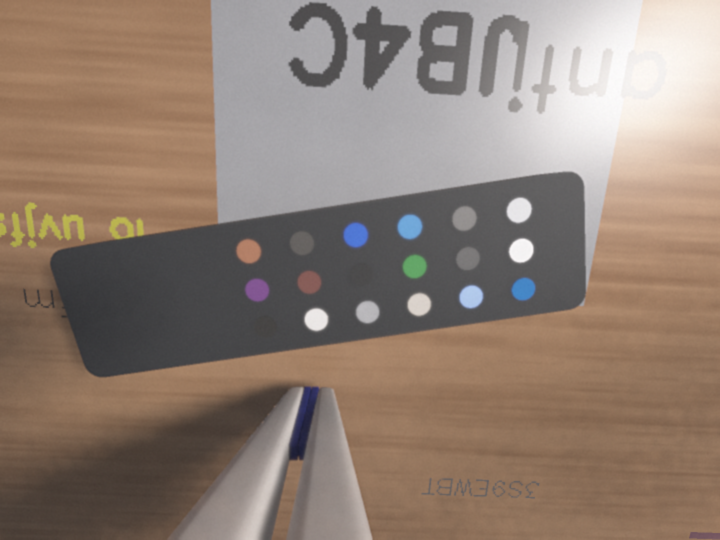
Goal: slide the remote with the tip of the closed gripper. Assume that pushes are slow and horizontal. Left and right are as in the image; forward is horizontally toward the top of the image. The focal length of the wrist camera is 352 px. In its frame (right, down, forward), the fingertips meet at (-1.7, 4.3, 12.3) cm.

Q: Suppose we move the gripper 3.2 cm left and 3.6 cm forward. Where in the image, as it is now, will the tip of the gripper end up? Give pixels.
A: (209, 294)

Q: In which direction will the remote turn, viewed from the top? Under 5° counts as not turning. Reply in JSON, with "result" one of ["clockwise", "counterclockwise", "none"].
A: {"result": "clockwise"}

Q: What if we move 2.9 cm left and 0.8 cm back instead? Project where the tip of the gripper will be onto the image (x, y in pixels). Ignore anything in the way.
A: (230, 412)
